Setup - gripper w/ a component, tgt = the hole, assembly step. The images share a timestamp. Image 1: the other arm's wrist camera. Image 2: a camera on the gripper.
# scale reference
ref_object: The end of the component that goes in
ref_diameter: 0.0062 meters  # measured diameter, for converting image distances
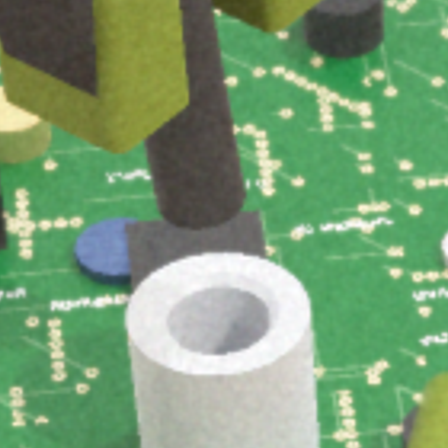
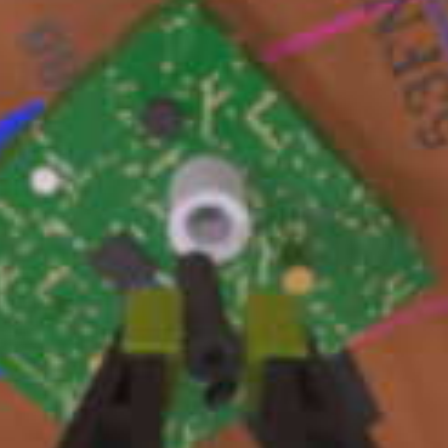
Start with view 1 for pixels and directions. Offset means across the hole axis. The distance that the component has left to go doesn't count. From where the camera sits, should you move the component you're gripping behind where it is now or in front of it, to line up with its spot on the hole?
In front
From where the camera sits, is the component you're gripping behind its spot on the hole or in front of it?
Behind
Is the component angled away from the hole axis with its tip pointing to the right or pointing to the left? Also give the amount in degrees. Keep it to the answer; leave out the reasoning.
Right, 4°
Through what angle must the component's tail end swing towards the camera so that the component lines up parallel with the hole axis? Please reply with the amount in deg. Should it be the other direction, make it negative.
-4
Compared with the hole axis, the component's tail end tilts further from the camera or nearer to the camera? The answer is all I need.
Nearer
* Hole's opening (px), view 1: (218,313)
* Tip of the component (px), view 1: (201,198)
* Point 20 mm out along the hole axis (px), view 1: (197,93)
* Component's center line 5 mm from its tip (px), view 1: (191,147)
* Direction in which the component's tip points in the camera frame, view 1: [-0.04, 0.64, 0.77]
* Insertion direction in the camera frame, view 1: [-0.09, 0.70, 0.71]
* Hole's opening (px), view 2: (209,228)
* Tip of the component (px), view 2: (194,267)
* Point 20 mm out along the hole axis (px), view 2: (212,296)
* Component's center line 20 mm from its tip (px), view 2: (210,344)
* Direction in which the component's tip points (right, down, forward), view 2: [-0.08, -0.56, 0.83]
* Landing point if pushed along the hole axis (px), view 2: (194,242)
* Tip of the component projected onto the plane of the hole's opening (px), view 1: (209,281)
